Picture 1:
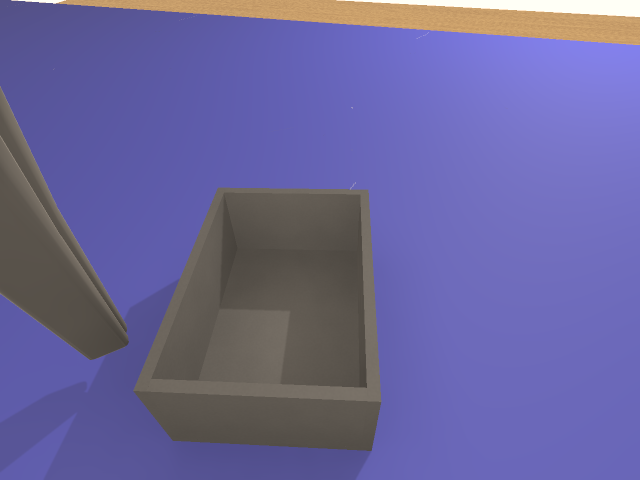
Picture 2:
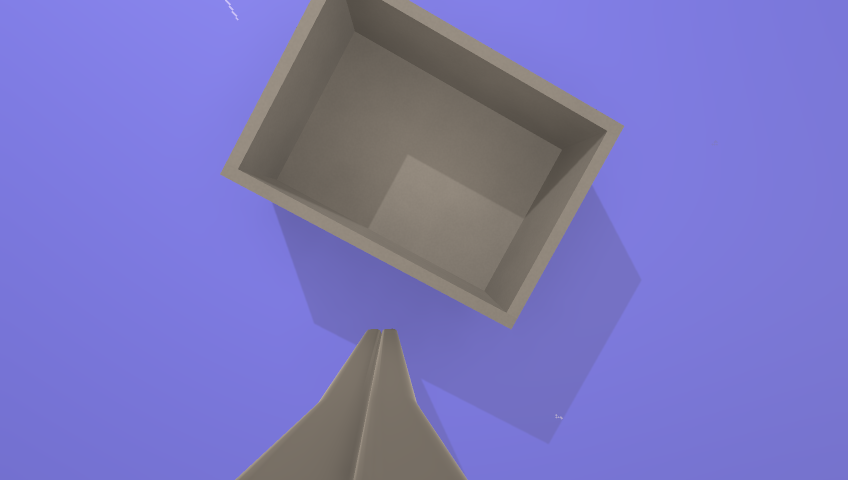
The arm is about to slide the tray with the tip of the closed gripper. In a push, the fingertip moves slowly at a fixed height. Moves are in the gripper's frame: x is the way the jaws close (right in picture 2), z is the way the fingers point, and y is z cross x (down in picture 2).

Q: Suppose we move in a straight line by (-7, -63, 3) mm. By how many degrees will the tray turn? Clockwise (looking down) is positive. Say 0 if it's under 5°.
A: 22

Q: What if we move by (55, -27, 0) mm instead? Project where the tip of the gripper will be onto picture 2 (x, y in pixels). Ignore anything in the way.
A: (524, 273)
